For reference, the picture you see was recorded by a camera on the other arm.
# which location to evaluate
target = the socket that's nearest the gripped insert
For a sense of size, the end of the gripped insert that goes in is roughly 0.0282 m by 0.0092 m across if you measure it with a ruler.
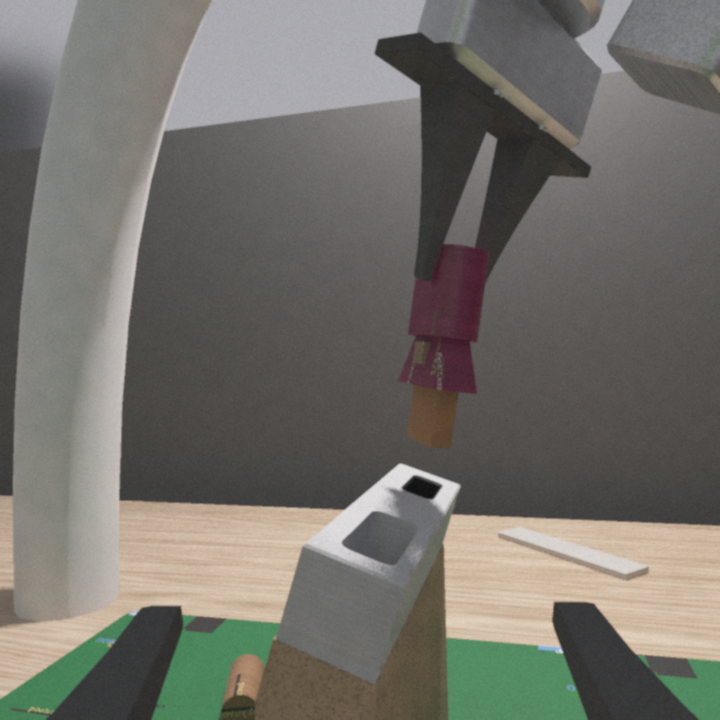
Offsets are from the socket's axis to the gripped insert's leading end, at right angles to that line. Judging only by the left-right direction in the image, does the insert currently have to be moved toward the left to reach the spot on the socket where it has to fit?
No
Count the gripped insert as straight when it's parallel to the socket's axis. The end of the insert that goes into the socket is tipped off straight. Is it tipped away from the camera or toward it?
toward
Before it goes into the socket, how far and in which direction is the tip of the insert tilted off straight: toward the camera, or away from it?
4° toward the camera
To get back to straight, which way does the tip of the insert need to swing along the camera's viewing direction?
Away from the camera
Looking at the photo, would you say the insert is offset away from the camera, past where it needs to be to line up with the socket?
No
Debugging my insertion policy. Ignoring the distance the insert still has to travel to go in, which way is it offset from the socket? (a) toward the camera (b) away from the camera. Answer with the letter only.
a
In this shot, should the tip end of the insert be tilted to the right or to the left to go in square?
It should be tilted to the left.
